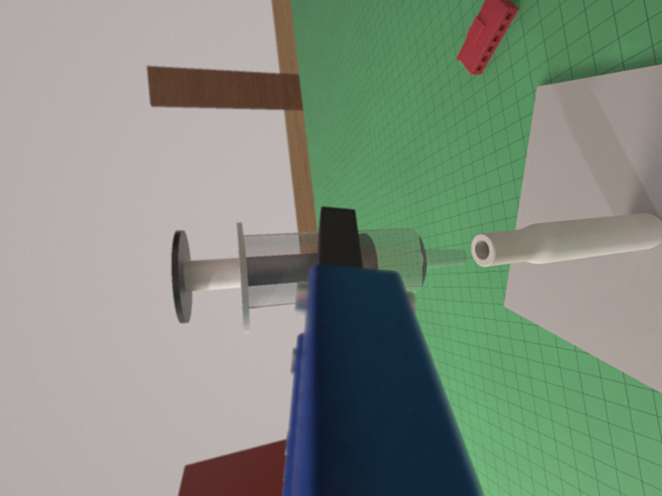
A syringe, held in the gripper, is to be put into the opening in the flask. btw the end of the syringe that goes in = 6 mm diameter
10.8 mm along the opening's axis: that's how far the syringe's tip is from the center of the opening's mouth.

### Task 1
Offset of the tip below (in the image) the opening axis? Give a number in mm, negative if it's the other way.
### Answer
1.4
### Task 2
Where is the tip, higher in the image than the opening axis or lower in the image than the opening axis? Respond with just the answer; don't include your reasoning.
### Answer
Lower
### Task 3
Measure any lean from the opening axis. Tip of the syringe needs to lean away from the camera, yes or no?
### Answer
Yes
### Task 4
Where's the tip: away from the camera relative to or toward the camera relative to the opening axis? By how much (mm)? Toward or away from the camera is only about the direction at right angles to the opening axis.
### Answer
Toward, 3.3 mm
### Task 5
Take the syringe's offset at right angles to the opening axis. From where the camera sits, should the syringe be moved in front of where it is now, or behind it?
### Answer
behind
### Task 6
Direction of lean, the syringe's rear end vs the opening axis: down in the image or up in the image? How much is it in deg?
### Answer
Up, 2°
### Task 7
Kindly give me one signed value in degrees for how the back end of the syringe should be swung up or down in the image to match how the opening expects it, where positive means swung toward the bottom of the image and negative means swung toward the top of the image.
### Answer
+2°
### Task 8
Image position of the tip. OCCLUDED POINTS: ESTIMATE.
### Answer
(462, 256)
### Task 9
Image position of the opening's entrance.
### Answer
(482, 250)
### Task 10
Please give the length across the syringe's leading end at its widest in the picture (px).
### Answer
15 px
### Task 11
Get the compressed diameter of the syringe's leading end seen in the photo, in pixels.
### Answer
9 px
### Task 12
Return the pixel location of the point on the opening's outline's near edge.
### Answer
(489, 249)
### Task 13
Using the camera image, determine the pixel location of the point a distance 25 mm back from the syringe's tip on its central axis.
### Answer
(392, 261)
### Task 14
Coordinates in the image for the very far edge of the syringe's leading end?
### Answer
(458, 257)
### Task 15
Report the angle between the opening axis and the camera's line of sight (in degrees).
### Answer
49°
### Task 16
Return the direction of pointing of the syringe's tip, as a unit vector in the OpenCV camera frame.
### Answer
[0.96, -0.05, 0.26]
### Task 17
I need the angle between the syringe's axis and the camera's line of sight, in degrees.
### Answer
54°
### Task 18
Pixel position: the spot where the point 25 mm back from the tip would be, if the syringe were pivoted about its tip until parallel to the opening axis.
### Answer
(393, 264)
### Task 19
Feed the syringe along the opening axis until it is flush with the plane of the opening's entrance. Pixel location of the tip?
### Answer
(489, 253)
